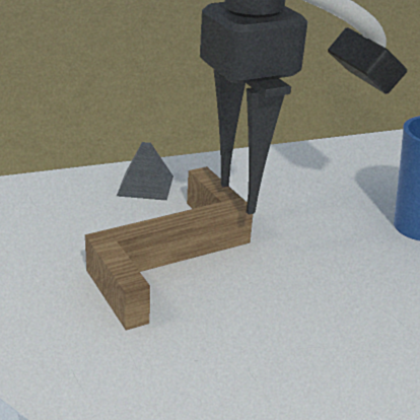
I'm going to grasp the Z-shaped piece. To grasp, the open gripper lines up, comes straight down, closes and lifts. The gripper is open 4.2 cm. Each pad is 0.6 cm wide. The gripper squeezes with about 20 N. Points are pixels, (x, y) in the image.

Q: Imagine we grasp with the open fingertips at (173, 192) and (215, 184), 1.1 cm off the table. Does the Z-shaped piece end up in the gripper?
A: No
